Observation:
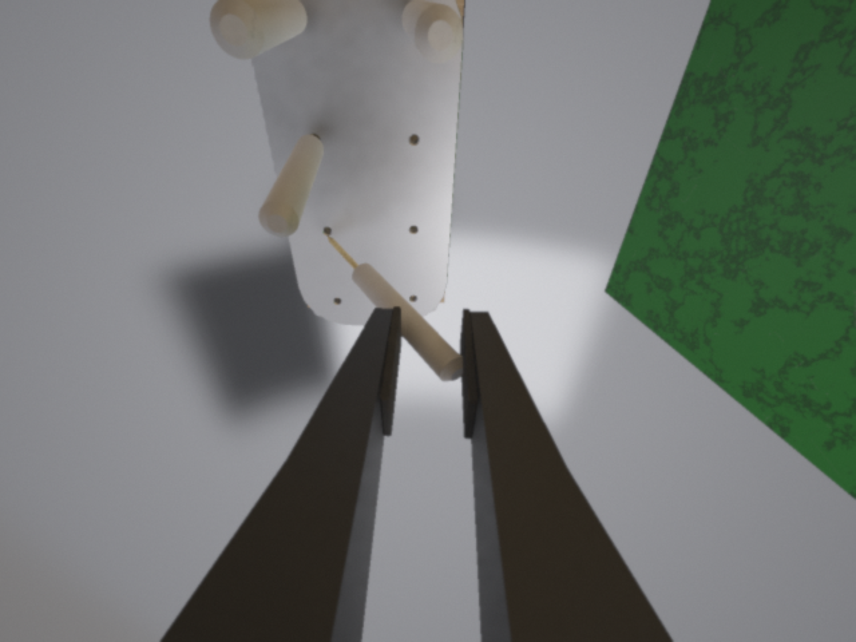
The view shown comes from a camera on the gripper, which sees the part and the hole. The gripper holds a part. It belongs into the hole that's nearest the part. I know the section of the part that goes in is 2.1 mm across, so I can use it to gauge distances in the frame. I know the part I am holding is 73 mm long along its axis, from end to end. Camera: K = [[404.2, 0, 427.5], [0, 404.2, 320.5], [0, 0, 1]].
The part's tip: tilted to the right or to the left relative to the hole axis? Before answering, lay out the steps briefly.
Tip at [327, 236]
50 mm back along its center line: [405, 319]
If it were straight, that would be at [307, 331]
The difference has a component of 93.6 px to the right
At about 3.95 px/mm, that's 93.6 / 3.95 = 23.7 mm
Its back end leans asin(23.7 / 50) = 28° that way, so its tip points to the left
=> Left
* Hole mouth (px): [327, 231]
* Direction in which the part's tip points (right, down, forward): [-0.56, -0.57, 0.60]
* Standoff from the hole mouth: 1.4 mm
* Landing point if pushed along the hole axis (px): [328, 234]
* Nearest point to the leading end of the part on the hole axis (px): [326, 233]
